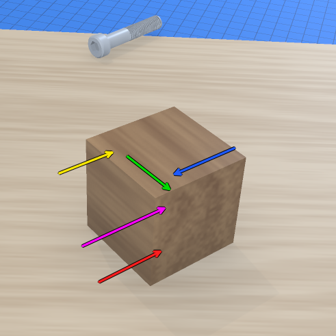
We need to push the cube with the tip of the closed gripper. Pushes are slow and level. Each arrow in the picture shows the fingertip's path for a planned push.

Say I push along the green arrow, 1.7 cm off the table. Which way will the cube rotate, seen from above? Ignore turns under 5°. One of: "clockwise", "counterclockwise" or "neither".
clockwise
